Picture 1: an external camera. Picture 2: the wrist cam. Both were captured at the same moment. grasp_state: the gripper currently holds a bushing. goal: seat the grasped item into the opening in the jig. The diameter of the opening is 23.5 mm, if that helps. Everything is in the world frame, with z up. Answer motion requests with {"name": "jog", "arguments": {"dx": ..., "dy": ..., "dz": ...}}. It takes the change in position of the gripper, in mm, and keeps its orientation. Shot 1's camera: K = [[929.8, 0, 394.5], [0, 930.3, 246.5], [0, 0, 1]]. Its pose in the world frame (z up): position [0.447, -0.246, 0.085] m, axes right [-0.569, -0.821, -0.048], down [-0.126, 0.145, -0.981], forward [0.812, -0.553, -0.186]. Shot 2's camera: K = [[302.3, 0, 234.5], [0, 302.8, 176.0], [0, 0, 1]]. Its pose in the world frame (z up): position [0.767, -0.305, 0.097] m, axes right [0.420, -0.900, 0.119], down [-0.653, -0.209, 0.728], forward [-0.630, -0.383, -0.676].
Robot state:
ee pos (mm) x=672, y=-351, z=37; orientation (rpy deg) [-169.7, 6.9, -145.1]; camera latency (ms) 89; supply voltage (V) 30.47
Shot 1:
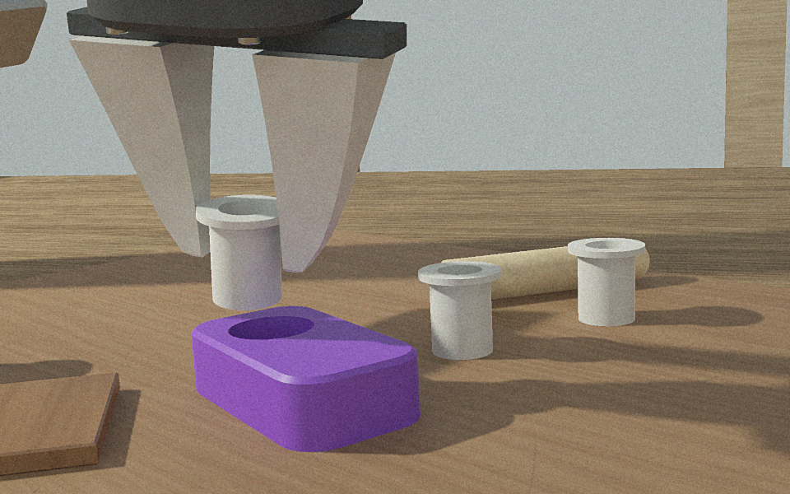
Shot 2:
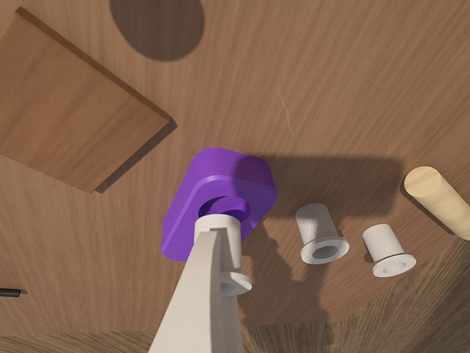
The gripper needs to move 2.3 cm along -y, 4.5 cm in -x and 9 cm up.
{"name": "jog", "arguments": {"dx": -45, "dy": -23, "dz": 90}}
